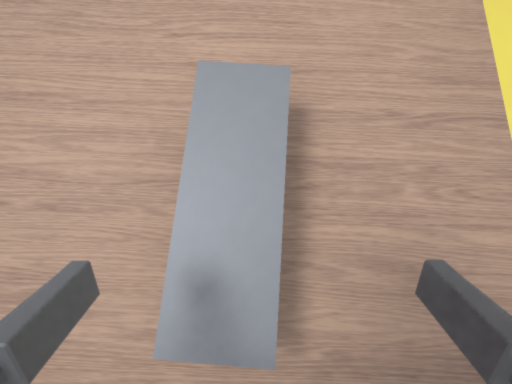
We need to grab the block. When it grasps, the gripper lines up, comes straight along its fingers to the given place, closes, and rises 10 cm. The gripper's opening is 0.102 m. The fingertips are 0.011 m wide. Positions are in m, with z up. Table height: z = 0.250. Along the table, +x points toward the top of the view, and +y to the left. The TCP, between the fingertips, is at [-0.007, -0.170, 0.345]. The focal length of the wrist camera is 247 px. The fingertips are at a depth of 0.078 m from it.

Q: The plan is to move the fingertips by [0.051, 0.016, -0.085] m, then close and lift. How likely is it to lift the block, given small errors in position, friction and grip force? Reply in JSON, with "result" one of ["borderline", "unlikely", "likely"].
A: {"result": "likely"}

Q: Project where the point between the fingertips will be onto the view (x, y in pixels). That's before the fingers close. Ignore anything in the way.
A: [233, 188]

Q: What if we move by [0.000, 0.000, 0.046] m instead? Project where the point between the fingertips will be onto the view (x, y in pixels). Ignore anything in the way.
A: [257, 313]

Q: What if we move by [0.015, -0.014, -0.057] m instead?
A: [281, 237]
